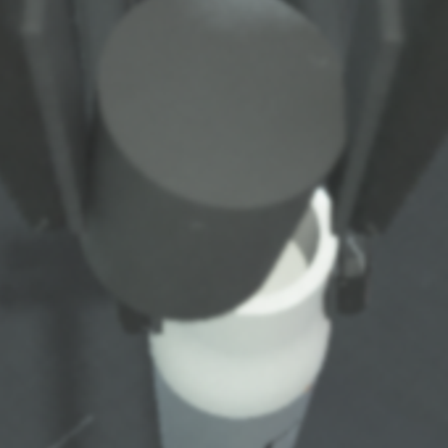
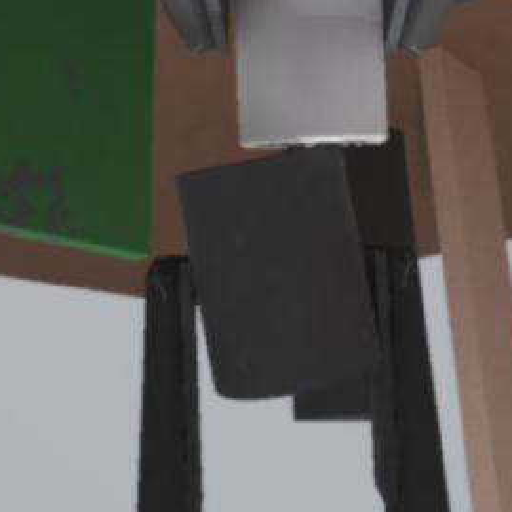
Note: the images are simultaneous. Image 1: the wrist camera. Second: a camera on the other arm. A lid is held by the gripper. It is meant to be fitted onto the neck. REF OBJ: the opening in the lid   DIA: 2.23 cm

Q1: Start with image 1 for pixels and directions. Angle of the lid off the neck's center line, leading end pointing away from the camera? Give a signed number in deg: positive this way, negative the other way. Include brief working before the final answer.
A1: If it were straight, the lid would be seen about 25° from end-on
It's seen about 26° from end-on
Its tail end leans 26 - 25 = 1° away from the camera, so its leading end points towards the camera
=> -1

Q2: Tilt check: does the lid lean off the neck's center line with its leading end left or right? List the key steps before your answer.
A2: Leading end at (181, 228)
30 mm back along its center line: (224, 99)
If it were straight, that would be at (177, 98)
The difference has a component of 46.6 px right
At about 10.26 px/mm, that's 46.6 / 10.26 = 4.5 mm
Its tail end leans asin(4.5 / 30) = 9° that way, so its leading end points left
=> left
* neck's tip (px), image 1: (250, 230)
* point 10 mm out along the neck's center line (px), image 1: (254, 194)
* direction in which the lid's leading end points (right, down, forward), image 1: [-0.20, 0.32, 0.92]
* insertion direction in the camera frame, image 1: [-0.05, 0.32, 0.95]
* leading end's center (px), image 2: (257, 159)
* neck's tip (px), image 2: (314, 143)
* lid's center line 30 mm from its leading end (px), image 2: (296, 360)
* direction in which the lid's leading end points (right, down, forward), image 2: [-0.20, -0.98, 0.04]
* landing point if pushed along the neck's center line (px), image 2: (256, 146)
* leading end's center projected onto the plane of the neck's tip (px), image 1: (181, 235)
